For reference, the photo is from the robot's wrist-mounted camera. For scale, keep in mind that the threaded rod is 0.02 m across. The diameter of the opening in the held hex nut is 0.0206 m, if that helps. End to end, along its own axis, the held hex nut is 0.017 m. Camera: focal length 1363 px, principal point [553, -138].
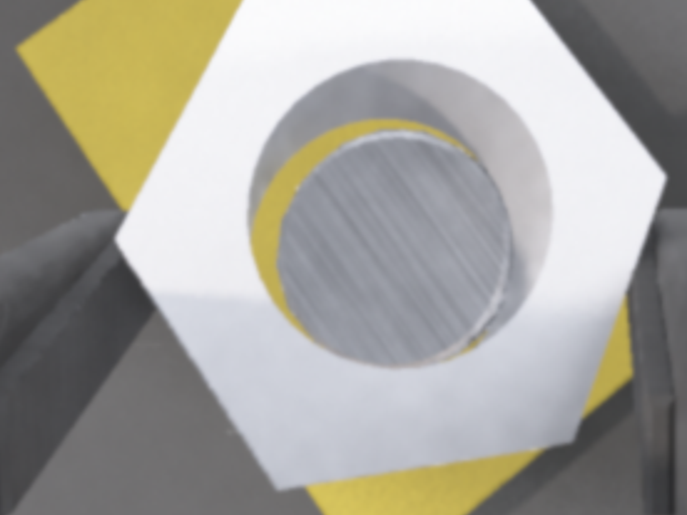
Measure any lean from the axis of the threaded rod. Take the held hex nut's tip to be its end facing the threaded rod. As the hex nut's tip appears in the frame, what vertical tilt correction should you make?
Tip tilted up
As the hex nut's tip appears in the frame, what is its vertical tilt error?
Tip tilted down
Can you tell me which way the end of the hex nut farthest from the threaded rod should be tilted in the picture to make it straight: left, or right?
Left
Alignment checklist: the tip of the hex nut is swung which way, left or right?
left
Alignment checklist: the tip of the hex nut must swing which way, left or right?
right
